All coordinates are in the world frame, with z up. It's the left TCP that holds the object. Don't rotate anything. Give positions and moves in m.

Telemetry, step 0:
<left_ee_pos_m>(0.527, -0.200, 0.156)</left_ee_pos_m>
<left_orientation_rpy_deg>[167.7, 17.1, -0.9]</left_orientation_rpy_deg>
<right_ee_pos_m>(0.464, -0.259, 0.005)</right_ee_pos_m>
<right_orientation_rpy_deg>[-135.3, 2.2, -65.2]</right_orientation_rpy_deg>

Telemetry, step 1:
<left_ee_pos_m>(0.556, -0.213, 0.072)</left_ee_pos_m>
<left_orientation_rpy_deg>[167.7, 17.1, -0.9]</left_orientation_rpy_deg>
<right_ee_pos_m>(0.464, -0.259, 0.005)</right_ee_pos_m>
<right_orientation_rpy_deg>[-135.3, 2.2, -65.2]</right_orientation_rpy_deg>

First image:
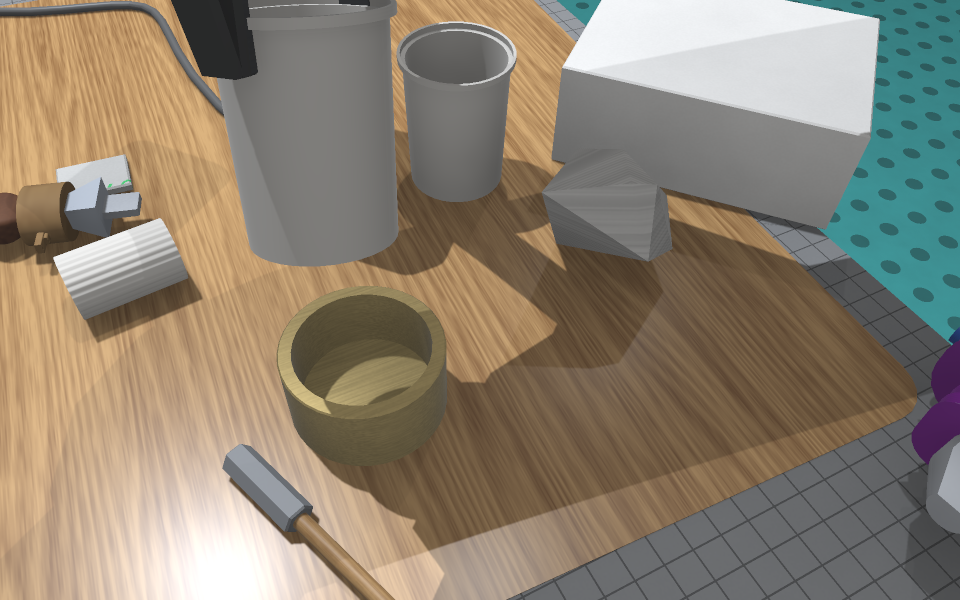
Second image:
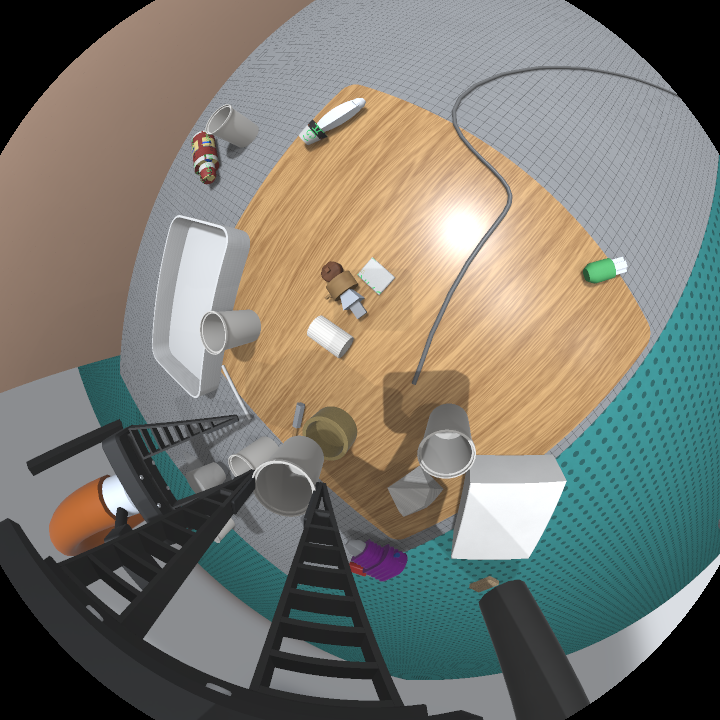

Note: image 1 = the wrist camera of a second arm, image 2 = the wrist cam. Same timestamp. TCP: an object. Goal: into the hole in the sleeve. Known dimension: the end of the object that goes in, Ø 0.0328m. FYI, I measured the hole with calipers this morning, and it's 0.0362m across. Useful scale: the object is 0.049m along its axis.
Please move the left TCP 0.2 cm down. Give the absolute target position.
(0.556, -0.213, 0.070)
